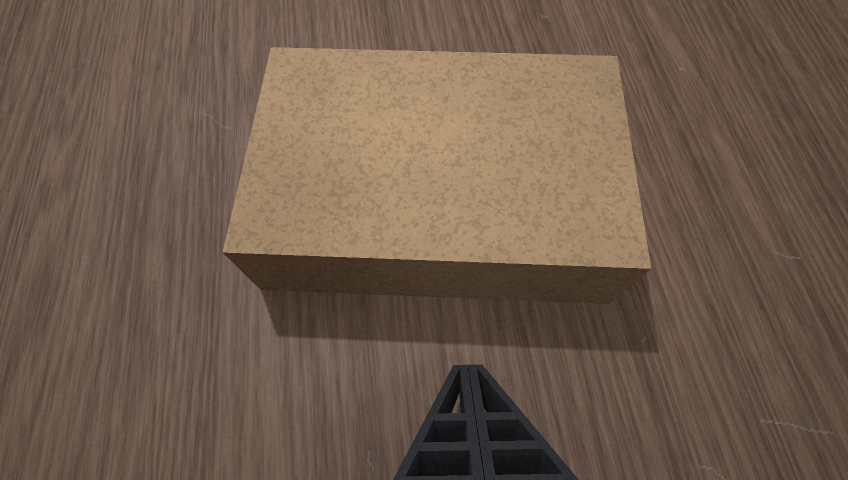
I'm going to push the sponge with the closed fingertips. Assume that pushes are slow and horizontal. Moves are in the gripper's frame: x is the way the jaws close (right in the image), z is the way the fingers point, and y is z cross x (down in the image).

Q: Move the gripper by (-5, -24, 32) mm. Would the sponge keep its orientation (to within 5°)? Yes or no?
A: Yes

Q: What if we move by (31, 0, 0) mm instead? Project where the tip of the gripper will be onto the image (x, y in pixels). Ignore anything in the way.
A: (588, 374)

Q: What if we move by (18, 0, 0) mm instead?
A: (536, 375)

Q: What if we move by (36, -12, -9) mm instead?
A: (627, 365)
